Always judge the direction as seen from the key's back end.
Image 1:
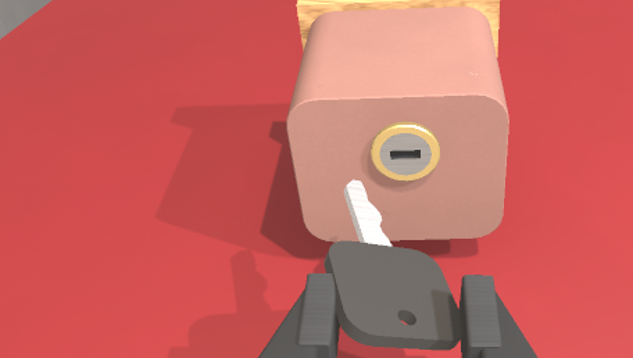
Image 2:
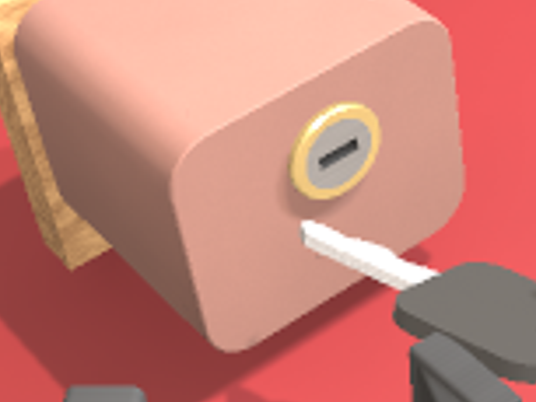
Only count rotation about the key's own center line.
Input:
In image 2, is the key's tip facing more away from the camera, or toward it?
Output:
away
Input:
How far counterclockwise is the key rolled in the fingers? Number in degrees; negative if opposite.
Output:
-23
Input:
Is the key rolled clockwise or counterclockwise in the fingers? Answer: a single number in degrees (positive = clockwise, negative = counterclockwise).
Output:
23
